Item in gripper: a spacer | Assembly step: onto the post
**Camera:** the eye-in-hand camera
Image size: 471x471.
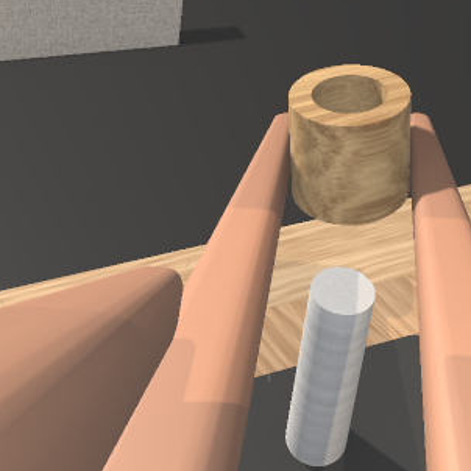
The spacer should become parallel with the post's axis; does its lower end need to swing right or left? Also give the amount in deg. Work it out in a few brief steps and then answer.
Lower end at [350, 187]
20 mm back along its center line: [349, 95]
If it were straight, that would be at [367, 95]
The difference has a component of 17.2 px left
At about 5.42 px/mm, that's 17.2 / 5.42 = 3.2 mm
Its top leans asin(3.2 / 20) = 9° that way, so its lower end points right
So: 9 deg left
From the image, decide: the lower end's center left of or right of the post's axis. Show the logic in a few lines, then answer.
Lower end at [350, 187], post at [343, 290]
Gap along the axis ≈ 21.7 mm
Pushed straight on, it lands at [334, 280]
Its miss has a component of 10.1 px left
Scale that way ≈ 5.04 px/mm
Offset = 10.1 / 5.04 = 2.0 mm
So: Left
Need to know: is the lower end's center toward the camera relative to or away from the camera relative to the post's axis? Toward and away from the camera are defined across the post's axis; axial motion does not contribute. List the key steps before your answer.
Lower end at [350, 187], post at [343, 290]
Gap along the axis ≈ 21.7 mm
Pushed straight on, it lands at [334, 280]
Its miss has a component of 7.8 px away from the camera
Scale that way ≈ 3.61 px/mm
Offset = 7.8 / 3.61 = 2.2 mm
So: Away
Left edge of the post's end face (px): [310, 283]
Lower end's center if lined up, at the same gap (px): [360, 196]
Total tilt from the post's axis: 9 deg
